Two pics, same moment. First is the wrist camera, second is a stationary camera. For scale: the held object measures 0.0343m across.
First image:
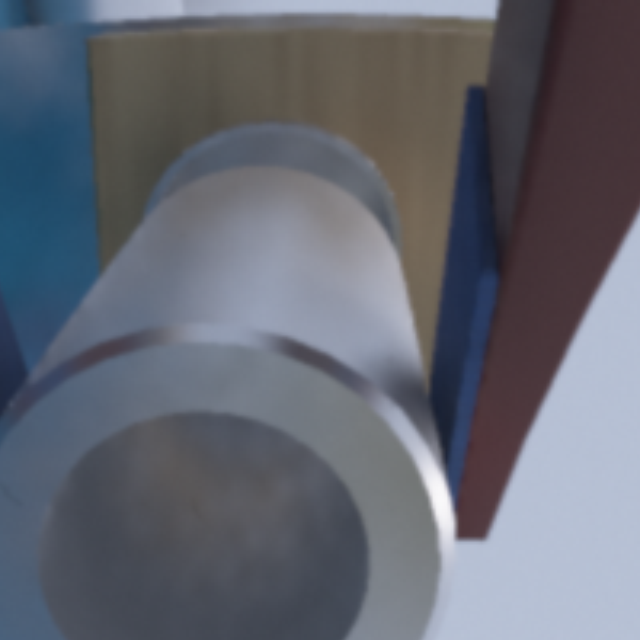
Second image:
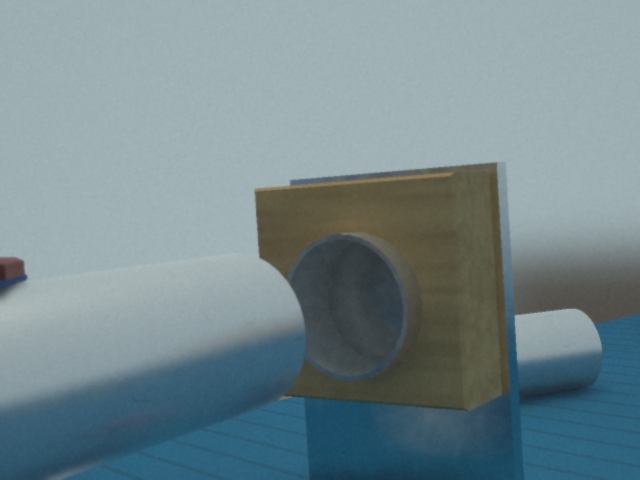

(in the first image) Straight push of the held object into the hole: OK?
Yes. It's lined up and straight, so guide it straight in.
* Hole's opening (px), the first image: (270, 244)
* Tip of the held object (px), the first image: (260, 299)
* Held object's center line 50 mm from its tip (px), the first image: (234, 414)
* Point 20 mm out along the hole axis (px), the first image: (265, 269)
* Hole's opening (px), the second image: (343, 307)
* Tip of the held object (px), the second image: (242, 330)
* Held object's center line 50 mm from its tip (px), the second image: (60, 375)
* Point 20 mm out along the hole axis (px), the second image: (297, 318)
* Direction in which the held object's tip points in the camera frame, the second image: [0.57, -0.07, 0.82]
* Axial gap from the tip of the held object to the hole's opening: 40.2 mm
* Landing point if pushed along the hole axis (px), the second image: (342, 307)
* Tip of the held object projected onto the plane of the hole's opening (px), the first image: (271, 243)
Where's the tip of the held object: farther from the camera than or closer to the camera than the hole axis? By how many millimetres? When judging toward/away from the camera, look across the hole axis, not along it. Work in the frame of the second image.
Farther, 0.1 mm
